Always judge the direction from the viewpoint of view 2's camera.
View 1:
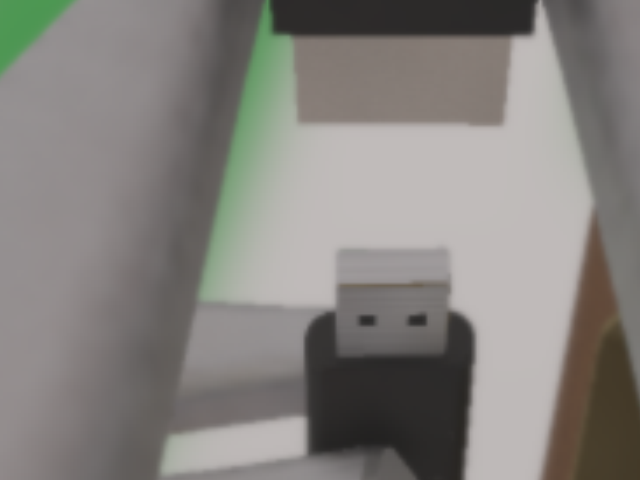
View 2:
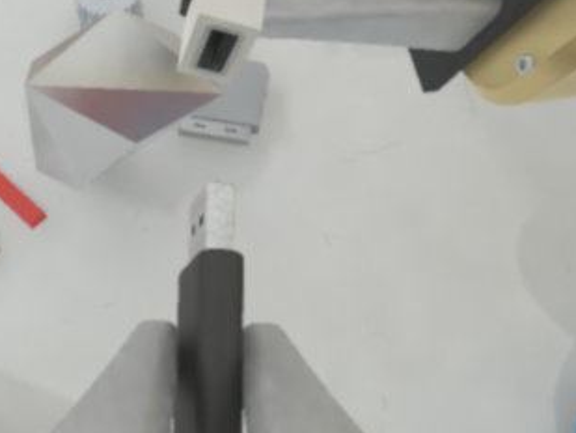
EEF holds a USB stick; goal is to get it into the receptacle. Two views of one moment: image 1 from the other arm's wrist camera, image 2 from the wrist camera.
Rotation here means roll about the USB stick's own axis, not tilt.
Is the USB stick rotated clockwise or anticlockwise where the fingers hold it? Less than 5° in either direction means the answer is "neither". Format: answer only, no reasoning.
Clockwise
